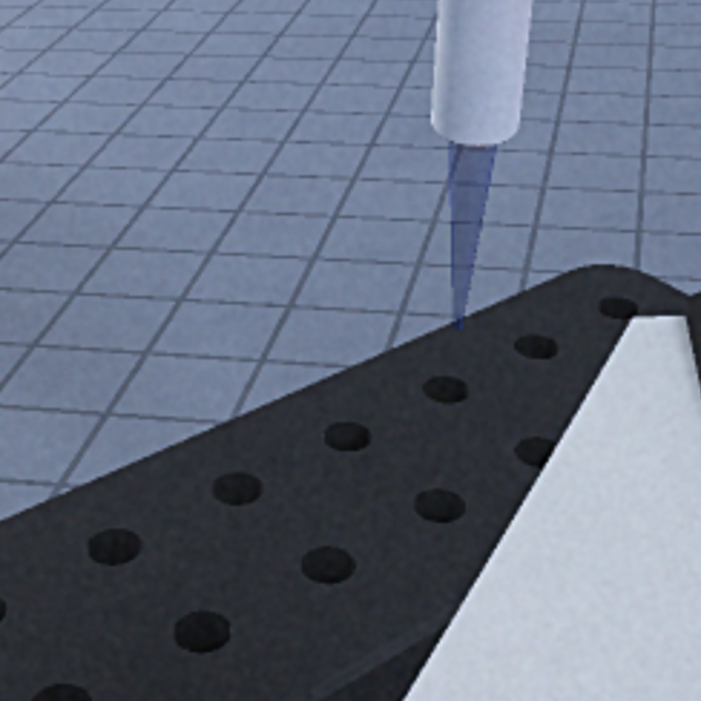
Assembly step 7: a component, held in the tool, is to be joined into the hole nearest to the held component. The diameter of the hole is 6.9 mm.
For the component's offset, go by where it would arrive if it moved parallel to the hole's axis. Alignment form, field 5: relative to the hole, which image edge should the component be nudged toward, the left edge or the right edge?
Left edge
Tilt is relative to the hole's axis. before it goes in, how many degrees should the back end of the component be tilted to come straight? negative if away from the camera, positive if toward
-8°
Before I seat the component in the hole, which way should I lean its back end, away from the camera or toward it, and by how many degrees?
Away from the camera, by 8 degrees.
